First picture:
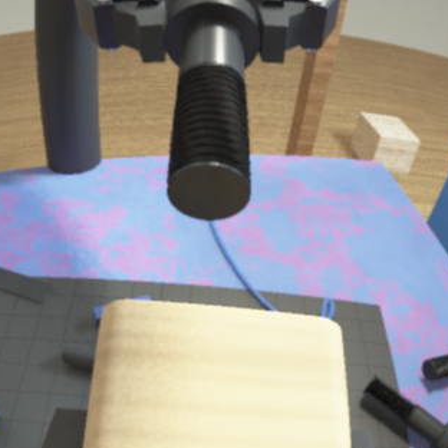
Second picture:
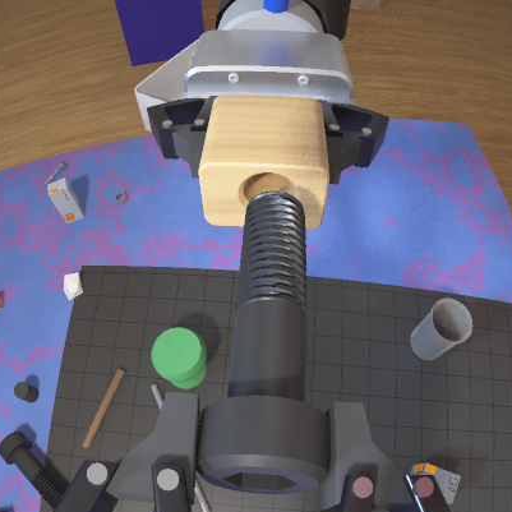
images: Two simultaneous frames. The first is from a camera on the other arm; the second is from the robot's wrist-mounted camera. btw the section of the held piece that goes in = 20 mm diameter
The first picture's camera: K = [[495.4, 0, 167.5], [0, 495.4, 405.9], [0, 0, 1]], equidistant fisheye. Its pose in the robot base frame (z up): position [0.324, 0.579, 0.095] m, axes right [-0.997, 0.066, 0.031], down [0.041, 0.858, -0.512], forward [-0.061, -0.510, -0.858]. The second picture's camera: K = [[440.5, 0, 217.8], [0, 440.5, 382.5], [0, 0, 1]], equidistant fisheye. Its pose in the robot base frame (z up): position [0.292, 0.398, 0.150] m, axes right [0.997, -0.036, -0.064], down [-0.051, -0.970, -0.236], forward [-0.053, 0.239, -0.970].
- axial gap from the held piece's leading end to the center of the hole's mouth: 28.1 mm
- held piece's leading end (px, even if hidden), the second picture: (275,211)
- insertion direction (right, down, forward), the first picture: [-0.07, 0.93, -0.37]
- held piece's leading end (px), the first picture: (208,195)

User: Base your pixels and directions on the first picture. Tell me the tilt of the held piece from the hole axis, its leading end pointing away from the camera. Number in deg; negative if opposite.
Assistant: 3.0
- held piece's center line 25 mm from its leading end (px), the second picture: (273,268)
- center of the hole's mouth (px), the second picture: (268,195)

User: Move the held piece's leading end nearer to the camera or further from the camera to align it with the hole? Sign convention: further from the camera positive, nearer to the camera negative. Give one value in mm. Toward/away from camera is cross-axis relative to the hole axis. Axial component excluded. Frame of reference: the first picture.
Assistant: 18.8

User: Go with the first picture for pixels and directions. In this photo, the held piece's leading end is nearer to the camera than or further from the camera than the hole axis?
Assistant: nearer
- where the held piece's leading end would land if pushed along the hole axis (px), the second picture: (276,160)
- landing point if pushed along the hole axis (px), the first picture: (205,295)
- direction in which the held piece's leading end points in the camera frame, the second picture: [0.10, -0.90, 0.43]
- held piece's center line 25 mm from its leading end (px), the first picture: (210,128)
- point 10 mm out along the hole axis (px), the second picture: (267,212)
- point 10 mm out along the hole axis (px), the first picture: (209,306)
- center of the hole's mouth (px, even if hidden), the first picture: (208,342)

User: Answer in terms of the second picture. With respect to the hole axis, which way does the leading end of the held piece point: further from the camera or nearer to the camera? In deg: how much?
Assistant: further, 3.0 degrees

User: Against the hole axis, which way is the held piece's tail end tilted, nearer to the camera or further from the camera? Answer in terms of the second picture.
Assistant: nearer
